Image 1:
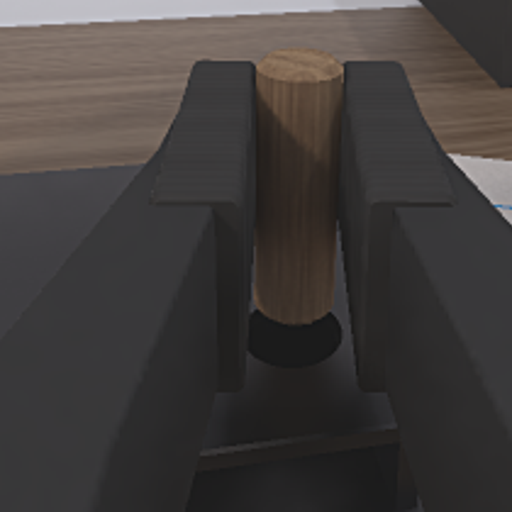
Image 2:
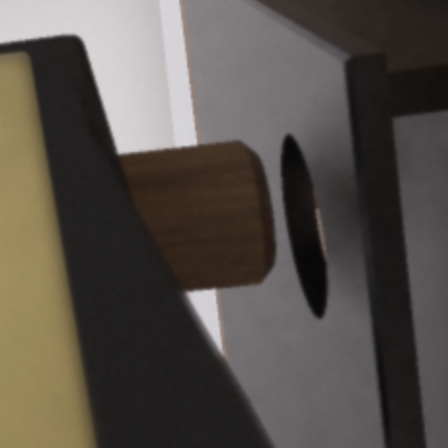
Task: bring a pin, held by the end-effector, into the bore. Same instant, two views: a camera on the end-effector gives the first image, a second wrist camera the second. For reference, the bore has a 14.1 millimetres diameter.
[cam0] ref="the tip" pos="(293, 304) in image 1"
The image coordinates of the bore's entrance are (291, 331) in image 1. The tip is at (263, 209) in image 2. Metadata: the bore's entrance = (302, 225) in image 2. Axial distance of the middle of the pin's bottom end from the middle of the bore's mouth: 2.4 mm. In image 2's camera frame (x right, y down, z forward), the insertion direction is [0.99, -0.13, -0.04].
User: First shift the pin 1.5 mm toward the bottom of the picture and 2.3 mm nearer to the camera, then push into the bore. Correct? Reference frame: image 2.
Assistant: Yes. It's already straight, so go ahead.
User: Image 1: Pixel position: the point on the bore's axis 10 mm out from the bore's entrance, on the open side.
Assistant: (292, 269)
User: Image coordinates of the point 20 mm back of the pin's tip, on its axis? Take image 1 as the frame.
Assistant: (297, 175)
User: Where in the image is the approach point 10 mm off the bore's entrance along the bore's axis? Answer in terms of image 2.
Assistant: (171, 242)
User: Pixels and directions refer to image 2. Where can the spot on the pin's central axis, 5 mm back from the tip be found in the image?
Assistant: (199, 217)
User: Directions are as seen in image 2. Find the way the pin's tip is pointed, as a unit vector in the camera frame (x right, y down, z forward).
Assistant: [0.99, -0.12, -0.05]
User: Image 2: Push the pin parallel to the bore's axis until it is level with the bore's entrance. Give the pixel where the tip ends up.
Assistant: (294, 206)
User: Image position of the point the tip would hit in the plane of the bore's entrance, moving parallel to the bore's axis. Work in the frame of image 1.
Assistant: (293, 319)
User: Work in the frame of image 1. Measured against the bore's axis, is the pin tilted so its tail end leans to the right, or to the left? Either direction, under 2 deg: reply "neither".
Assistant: neither
